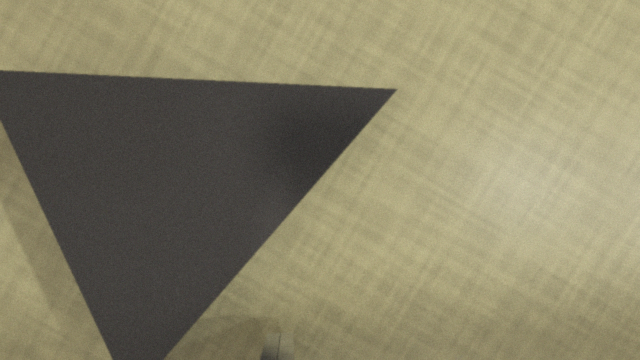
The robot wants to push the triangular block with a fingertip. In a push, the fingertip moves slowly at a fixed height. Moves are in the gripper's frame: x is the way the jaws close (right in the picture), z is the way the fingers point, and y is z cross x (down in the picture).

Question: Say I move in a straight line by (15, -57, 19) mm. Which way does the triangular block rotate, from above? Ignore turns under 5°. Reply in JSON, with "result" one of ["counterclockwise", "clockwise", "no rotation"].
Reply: {"result": "counterclockwise"}

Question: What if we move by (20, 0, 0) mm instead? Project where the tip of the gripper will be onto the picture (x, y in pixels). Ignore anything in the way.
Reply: (371, 354)

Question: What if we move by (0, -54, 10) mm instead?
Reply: (275, 111)
